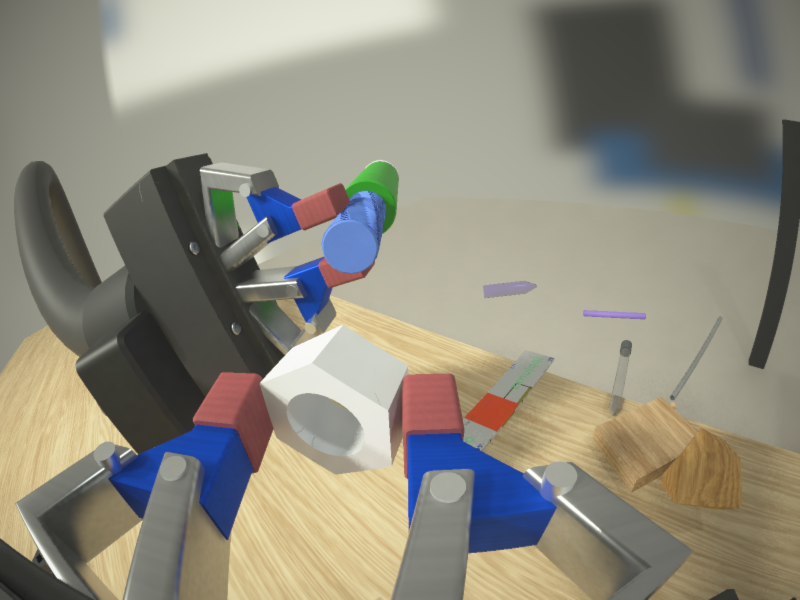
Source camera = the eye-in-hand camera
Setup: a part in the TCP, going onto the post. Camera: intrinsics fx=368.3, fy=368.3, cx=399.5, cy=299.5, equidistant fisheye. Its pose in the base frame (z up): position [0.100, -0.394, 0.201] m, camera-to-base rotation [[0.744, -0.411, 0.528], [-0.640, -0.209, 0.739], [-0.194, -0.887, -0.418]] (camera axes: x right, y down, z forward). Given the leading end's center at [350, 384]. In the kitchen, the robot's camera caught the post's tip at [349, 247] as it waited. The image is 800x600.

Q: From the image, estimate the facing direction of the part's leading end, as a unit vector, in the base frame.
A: [0.83, 0.56, -0.04]
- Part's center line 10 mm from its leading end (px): [332, 414]
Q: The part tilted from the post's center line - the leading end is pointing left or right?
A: Right
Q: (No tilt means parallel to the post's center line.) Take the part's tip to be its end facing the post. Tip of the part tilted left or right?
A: Right
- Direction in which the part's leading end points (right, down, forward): [0.27, -0.42, 0.87]
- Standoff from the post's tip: 32.7 mm
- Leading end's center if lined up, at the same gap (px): [327, 301]
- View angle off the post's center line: 20°
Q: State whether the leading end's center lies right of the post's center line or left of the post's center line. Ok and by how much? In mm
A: Right, 8.9 mm
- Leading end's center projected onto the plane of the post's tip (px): [364, 312]
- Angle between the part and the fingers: 15°
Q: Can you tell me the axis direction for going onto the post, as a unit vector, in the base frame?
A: [0.66, 0.75, 0.01]
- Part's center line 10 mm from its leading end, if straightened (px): [345, 416]
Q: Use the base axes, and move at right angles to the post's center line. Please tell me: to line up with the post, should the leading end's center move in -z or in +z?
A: +z
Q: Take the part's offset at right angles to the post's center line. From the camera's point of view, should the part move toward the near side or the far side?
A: Toward the near side.
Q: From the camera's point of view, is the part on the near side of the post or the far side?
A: The far side.
